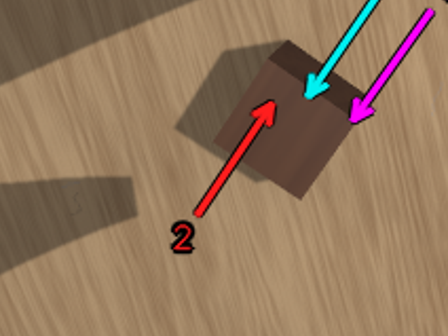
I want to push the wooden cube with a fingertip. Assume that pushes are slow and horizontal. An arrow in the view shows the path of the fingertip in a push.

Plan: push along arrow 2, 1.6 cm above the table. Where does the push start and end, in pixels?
From [198, 213] to [271, 104]

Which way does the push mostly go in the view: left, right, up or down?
up

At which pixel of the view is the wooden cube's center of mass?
[294, 118]

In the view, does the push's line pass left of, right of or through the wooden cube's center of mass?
Left of it

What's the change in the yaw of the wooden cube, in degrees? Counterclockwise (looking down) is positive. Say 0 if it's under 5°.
-39
